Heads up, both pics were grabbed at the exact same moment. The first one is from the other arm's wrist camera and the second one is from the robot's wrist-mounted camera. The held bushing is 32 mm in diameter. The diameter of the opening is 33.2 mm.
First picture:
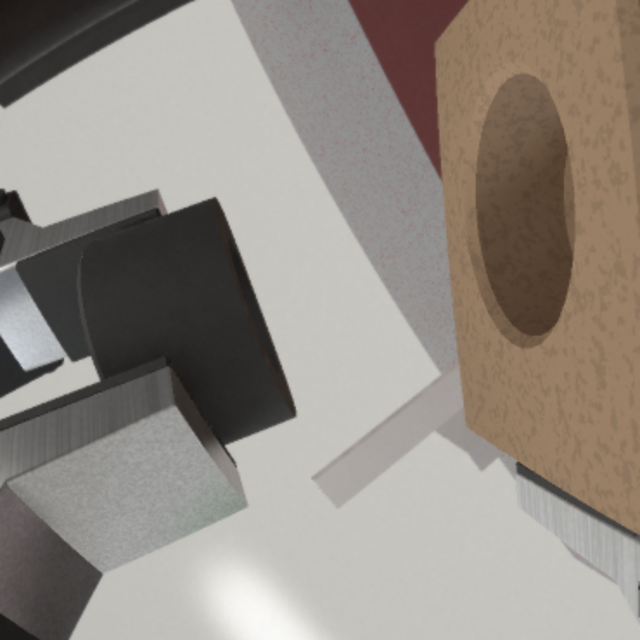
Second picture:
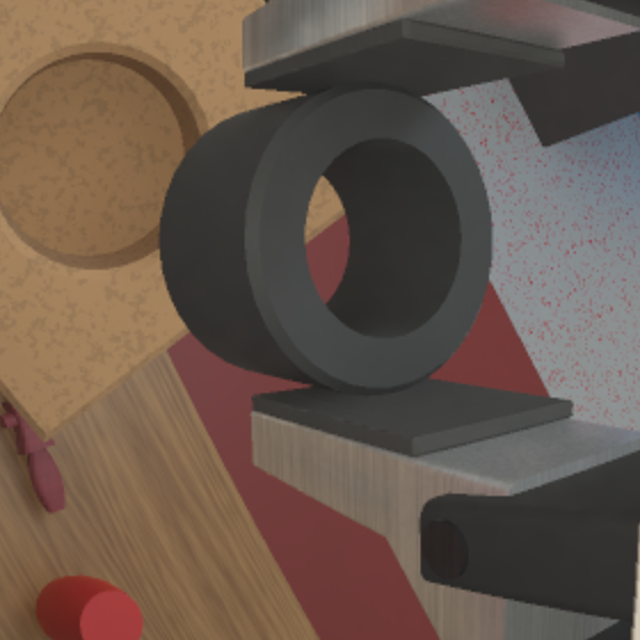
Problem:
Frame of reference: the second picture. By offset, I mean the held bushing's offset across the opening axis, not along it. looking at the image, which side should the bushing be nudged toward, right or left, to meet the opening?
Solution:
left
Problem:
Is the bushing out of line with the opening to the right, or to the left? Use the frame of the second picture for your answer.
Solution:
right
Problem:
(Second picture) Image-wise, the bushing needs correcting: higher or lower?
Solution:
Higher
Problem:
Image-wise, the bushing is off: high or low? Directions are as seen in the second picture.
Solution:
Low
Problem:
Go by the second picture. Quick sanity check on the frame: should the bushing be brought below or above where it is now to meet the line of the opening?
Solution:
Above
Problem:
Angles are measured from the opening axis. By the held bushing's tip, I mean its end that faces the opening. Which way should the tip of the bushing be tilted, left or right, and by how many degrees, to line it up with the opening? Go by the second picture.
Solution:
Right, 14.0 degrees
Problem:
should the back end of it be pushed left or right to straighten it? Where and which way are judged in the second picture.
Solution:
left
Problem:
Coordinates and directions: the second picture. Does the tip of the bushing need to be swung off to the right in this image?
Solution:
Yes.
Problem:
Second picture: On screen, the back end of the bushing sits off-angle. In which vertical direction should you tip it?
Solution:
Down
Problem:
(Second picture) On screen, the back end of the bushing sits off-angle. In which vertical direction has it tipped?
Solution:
Up
